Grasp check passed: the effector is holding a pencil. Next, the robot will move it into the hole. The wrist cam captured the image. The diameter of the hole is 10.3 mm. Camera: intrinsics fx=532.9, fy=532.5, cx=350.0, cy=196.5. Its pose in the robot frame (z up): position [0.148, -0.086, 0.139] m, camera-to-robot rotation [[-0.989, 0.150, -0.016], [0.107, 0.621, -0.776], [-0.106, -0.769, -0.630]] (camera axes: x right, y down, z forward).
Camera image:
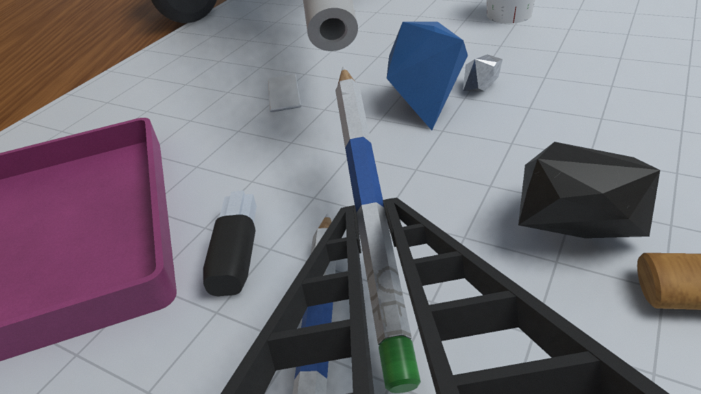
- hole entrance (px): [332, 30]
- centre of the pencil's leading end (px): [343, 67]
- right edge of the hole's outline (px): [345, 27]
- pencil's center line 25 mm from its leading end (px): [351, 111]
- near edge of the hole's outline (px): [330, 19]
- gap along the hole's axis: 0.0097 m
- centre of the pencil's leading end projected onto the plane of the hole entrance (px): [340, 51]
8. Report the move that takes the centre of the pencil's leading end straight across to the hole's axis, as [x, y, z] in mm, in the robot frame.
[2.1, 2.8, 10.6]
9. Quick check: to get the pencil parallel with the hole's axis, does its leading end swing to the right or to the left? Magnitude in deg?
0°
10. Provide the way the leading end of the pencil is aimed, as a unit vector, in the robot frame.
[0.00, -0.97, 0.26]
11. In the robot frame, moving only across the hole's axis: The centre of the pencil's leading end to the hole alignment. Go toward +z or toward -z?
+z
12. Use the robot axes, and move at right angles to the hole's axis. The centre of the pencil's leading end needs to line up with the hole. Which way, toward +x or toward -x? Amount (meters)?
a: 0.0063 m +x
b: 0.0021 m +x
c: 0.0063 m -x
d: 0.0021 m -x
b
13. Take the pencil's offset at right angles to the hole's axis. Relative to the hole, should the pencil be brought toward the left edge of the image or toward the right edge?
It should be brought toward the left edge.
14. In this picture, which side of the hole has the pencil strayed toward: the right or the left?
It has strayed toward the right.
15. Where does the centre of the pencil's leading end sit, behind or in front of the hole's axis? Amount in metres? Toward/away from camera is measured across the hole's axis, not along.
behind, 0.0110 m
